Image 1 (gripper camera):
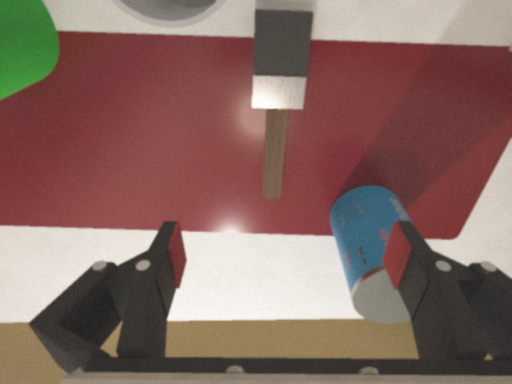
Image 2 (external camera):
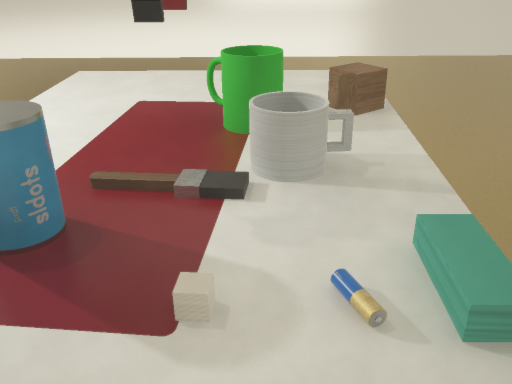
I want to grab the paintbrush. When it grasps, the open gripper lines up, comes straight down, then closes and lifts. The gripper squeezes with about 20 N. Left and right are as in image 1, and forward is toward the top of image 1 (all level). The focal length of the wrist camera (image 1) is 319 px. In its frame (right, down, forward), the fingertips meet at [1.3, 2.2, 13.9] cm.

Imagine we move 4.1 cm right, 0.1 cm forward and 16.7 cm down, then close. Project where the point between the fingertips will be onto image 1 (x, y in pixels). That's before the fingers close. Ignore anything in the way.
[321, 105]

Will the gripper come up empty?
Yes

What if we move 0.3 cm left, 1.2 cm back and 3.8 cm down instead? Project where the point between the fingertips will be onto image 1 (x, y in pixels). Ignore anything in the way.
[274, 209]

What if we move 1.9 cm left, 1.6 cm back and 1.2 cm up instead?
[241, 288]

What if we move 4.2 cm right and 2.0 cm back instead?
[371, 273]

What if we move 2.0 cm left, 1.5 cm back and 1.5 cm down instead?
[241, 241]

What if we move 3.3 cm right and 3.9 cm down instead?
[342, 190]

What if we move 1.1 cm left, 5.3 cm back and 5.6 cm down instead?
[260, 240]

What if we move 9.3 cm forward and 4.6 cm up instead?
[335, 9]
